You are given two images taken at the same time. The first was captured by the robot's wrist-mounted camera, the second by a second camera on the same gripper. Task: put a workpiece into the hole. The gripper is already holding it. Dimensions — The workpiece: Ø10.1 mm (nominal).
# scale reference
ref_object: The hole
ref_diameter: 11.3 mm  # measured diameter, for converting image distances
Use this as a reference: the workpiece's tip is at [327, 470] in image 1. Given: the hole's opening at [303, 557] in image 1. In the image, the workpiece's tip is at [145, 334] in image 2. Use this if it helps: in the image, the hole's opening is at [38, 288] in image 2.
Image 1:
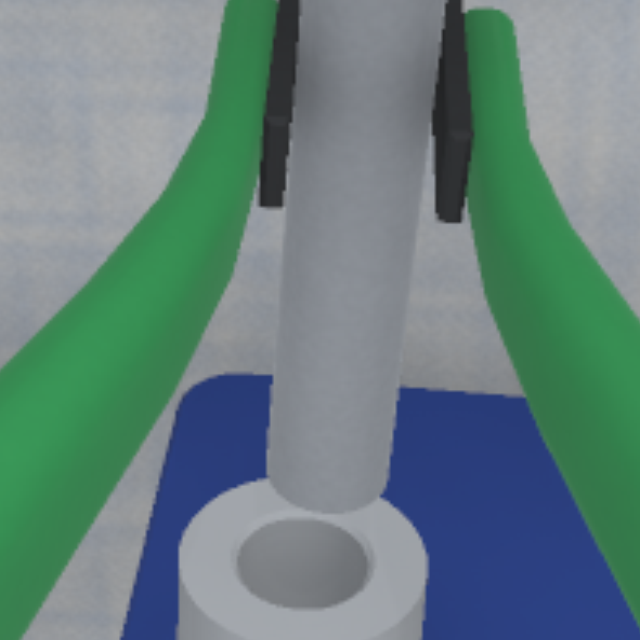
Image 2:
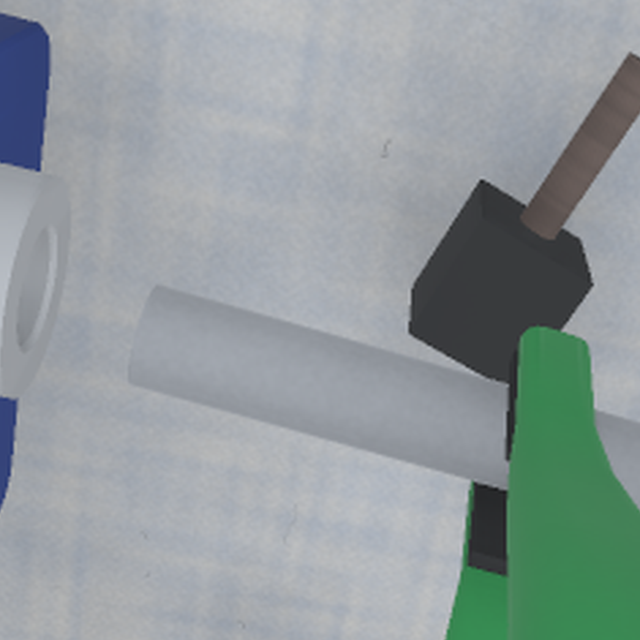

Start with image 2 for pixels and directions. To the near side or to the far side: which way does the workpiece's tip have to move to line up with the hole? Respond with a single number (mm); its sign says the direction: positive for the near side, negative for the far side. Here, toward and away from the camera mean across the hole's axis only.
0
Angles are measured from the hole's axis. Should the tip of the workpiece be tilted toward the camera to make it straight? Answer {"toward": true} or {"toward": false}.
{"toward": true}
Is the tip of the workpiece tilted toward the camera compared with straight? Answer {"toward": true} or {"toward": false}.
{"toward": false}
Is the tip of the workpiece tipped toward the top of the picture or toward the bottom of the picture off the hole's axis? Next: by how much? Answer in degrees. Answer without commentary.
3.1 degrees up
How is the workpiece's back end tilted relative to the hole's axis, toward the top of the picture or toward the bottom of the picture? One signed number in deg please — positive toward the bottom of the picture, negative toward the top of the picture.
3.1
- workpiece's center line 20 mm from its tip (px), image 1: [346, 276]
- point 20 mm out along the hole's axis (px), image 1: [312, 368]
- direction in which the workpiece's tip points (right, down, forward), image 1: [-0.06, 0.87, 0.49]
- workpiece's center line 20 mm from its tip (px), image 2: [346, 391]
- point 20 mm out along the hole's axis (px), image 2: [245, 336]
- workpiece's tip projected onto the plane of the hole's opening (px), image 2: [32, 309]
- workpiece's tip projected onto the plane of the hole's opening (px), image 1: [321, 568]
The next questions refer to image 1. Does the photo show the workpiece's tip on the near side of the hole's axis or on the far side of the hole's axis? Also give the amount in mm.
1 mm to the near side
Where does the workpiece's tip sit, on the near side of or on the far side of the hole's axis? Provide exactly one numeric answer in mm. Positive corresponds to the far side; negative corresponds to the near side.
-1
